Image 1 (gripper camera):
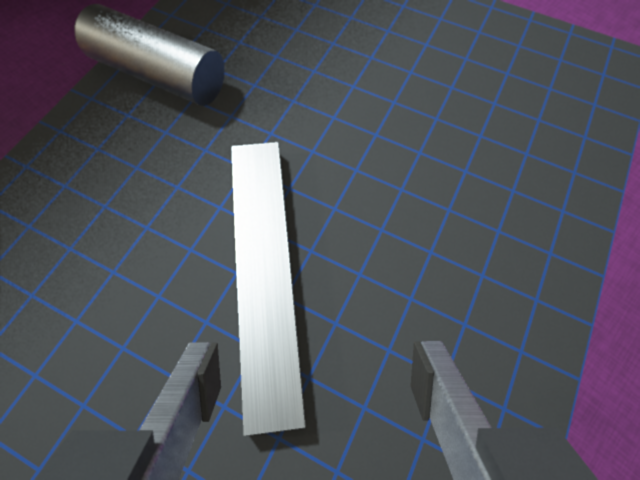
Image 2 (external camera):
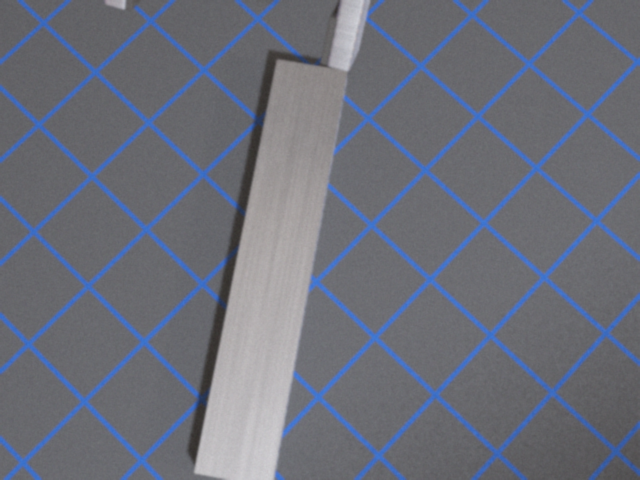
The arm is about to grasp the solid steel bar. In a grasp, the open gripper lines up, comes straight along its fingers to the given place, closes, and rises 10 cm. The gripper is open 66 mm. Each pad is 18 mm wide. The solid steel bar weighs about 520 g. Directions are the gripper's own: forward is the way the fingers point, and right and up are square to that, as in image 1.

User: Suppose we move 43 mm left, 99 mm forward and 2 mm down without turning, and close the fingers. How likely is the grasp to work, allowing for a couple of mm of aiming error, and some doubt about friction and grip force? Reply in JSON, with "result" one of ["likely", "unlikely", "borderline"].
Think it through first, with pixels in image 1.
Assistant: Open fingertips: (185, 268) and (299, 268)
Their height above the table: 9 mm
Way in: clear.
The fingers overlap it by 13 mm from their tips.
Width at the pads: 29 mm
Once gripped, the pads press on it head-on.
Weight: about 520 g
Center of mass: (264, 270)
The pads can hold that.
Answer: {"result": "likely"}

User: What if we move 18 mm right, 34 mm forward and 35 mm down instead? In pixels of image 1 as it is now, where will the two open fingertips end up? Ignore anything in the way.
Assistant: (282, 387) and (428, 386)

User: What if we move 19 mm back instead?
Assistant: (205, 402) and (426, 400)

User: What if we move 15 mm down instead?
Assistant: (222, 402) and (408, 401)

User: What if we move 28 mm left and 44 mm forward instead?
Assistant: (180, 308) and (327, 307)

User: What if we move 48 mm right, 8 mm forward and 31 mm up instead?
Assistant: (359, 270) and (551, 270)

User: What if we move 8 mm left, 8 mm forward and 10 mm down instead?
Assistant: (205, 375) and (384, 375)

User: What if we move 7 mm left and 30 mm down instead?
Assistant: (205, 437) and (386, 436)

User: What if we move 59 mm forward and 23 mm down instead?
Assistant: (251, 335) and (382, 335)
